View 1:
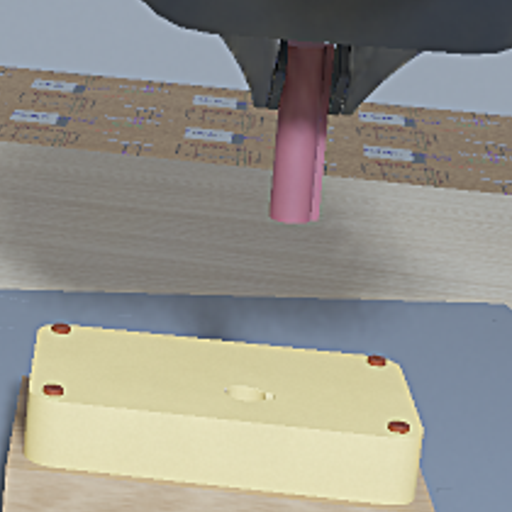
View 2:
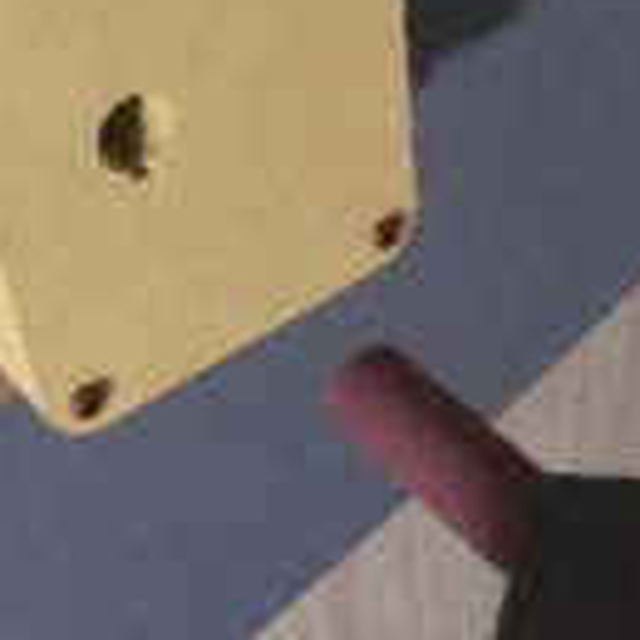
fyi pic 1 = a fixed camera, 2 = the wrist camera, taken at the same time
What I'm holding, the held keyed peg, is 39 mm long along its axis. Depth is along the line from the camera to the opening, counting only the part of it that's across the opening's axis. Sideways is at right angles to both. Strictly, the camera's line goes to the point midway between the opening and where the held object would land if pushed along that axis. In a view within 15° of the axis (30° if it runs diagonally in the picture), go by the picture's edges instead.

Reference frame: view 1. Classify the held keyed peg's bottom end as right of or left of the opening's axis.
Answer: right

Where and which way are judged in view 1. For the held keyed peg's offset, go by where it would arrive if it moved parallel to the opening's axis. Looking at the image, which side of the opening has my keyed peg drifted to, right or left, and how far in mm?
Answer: Right, 5.4 mm

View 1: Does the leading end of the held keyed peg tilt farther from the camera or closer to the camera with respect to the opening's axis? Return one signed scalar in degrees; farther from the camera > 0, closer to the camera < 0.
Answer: +3

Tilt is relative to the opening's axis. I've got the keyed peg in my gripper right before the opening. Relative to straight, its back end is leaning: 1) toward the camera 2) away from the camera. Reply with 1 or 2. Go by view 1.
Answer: 1

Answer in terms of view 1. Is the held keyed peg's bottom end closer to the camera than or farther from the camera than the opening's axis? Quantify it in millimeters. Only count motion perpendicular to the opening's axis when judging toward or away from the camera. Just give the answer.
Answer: 1.9 mm closer

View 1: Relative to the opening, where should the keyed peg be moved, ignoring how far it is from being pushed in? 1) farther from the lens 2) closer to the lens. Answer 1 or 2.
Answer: 1

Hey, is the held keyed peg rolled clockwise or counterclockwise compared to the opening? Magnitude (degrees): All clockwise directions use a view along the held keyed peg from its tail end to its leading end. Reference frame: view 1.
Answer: 0°

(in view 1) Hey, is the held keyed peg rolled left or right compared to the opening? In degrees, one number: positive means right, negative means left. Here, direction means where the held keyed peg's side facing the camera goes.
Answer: 0
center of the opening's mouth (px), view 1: [246, 393]
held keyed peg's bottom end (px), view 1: [289, 217]
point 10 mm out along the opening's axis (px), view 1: [250, 351]
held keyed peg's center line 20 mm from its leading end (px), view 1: [297, 130]
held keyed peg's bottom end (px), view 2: [366, 386]
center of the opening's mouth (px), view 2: [135, 133]
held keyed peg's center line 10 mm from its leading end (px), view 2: [433, 445]
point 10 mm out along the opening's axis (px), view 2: [184, 174]
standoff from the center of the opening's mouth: 42.6 mm
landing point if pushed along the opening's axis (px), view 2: [124, 180]
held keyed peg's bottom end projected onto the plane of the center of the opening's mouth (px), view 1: [270, 399]

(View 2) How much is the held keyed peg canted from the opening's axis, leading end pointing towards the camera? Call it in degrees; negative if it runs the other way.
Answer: -2
